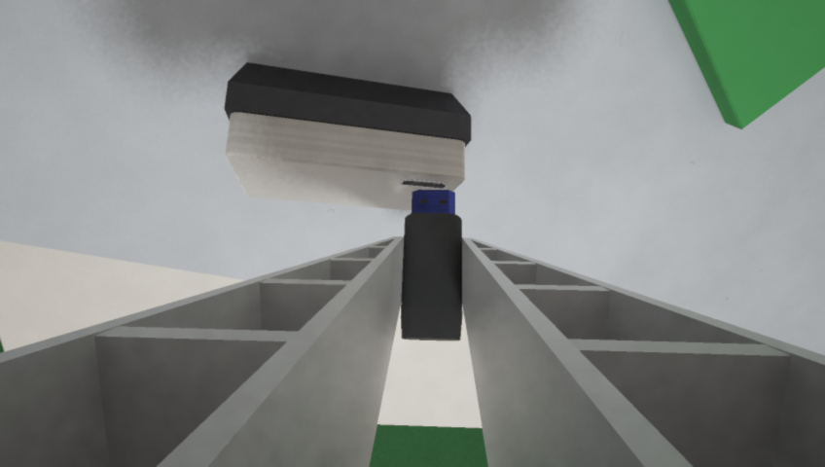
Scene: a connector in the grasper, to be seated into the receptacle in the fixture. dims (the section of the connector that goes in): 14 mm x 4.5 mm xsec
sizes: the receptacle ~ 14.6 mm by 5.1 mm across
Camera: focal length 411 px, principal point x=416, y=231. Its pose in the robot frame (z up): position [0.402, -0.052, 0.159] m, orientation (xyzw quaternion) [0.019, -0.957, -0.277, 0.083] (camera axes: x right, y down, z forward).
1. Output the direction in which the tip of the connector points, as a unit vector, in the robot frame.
[-0.09, -0.64, -0.77]

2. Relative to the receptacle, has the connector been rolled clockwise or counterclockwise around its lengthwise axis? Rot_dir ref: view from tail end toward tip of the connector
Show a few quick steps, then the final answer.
Across its tip, its midline runs from x=412, y=191 to x=455, y=192
Matched to the receptacle, that would run from x=412, y=189 to x=454, y=194
So it's rolled about 15° counterclockwise
Final answer: counterclockwise

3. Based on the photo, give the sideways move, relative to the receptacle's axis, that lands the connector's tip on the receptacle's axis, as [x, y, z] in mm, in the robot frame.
[2.6, 1.9, -2.2]

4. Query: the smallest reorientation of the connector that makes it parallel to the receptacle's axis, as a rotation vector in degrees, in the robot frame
[-5, -1, 1]

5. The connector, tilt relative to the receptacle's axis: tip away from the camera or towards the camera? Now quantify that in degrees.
6° away

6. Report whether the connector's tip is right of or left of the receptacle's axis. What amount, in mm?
3.1 mm right

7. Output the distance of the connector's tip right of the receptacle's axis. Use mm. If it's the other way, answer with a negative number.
3.1

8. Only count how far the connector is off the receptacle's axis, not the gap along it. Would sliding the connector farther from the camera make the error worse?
No

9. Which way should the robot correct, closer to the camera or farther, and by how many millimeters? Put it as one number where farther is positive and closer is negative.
+2.3 mm

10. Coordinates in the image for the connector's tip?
x=433, y=192

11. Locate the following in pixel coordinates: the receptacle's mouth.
x=424, y=183

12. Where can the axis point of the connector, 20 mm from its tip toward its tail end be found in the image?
x=432, y=251

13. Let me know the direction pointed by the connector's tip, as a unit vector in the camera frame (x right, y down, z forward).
[0.03, -0.95, 0.32]

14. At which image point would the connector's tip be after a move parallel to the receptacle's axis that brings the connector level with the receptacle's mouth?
x=433, y=181

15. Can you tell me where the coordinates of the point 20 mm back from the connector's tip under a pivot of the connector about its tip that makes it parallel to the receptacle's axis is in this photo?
x=432, y=253
